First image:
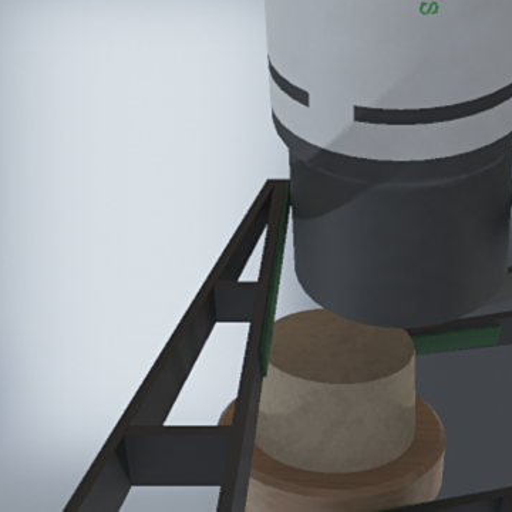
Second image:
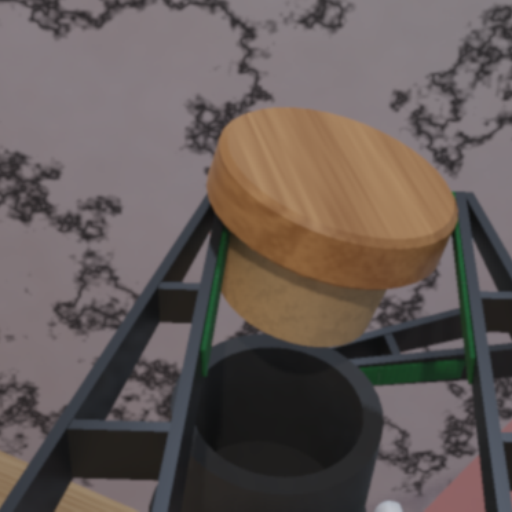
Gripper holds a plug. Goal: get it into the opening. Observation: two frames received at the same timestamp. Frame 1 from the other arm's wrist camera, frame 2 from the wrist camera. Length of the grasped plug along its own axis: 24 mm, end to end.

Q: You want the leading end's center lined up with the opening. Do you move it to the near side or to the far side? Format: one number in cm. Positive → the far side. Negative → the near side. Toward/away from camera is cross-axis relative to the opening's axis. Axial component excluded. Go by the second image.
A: -1.1
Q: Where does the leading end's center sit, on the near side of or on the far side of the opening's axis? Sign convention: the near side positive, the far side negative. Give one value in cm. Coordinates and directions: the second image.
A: -1.1
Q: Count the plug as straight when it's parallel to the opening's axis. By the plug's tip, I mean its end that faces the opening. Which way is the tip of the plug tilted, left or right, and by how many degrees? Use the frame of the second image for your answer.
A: Left, 10 degrees
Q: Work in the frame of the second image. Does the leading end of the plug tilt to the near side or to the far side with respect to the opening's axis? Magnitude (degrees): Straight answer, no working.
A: 8 degrees to the near side
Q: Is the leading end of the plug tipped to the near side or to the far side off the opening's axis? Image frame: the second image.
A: near side
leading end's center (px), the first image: (336, 344)
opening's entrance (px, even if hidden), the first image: (401, 259)
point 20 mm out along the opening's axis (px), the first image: (401, 355)
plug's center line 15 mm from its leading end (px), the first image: (332, 423)
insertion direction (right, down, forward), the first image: [0.00, -0.86, -0.51]
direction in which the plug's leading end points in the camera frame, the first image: [0.07, -0.94, -0.33]
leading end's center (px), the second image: (294, 295)
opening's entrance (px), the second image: (278, 408)
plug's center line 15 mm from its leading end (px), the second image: (323, 219)
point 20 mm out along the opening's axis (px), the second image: (293, 316)
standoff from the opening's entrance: 1.4 cm
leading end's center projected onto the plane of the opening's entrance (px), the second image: (284, 359)
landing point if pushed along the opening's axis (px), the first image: (334, 273)
